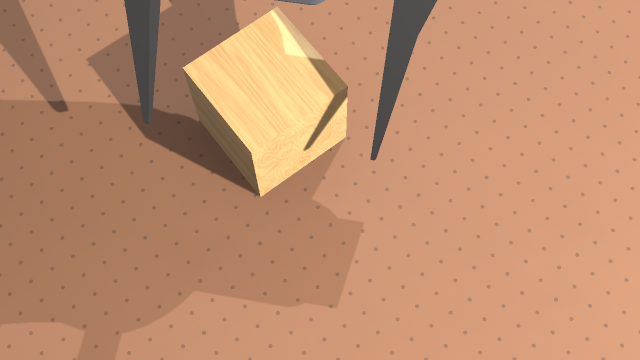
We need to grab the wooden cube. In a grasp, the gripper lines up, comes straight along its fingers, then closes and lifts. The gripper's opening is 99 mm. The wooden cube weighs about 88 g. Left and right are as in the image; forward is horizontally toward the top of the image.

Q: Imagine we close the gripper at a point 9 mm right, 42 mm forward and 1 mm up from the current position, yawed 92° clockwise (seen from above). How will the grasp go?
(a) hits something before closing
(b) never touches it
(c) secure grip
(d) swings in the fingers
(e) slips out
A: a
